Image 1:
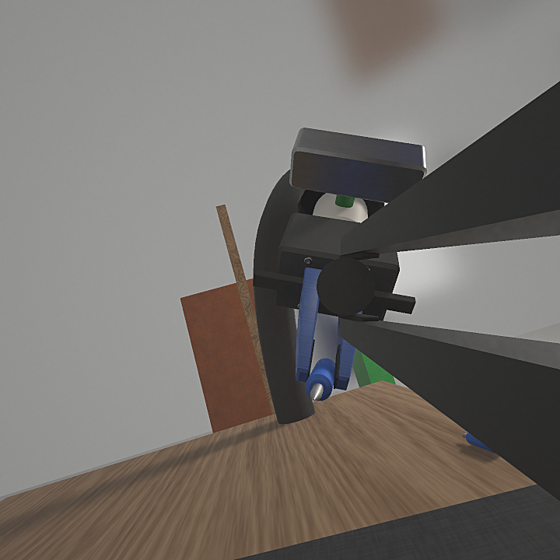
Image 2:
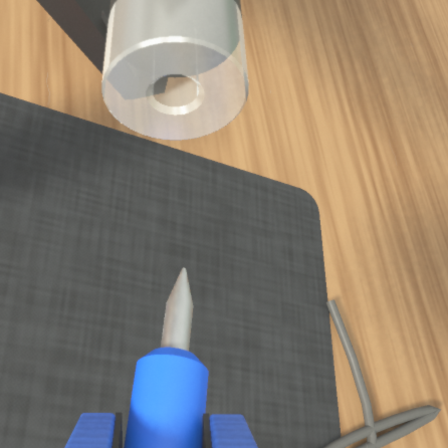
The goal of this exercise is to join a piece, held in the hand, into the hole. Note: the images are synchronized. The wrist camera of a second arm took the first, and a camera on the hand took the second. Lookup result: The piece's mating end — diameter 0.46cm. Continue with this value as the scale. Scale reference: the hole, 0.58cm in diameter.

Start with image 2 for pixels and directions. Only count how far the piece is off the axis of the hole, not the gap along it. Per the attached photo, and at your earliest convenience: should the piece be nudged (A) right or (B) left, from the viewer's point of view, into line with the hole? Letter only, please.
B
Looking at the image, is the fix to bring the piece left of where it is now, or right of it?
The fix is to bring it left.
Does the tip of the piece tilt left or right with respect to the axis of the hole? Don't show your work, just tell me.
Right
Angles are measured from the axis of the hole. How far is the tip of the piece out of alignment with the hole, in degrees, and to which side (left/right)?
6 degrees, right
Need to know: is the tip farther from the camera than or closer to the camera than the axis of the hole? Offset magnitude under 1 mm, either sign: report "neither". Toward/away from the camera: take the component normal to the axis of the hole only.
Farther
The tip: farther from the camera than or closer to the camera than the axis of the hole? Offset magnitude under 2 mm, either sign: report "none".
Farther
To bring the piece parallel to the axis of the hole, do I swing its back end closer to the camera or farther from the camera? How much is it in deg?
1° farther
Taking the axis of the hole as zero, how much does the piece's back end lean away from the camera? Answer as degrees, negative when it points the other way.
-1
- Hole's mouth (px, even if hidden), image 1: (340, 286)
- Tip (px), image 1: (313, 400)
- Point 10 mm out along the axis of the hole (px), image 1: (338, 286)
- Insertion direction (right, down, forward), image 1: [-0.10, -0.02, -1.00]
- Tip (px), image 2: (183, 268)
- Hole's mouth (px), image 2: (175, 95)
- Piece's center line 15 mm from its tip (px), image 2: (174, 350)
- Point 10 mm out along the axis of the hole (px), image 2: (175, 159)
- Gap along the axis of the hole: 0.2 mm
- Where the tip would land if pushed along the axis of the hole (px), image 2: (183, 267)
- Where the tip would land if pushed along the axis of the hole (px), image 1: (313, 400)
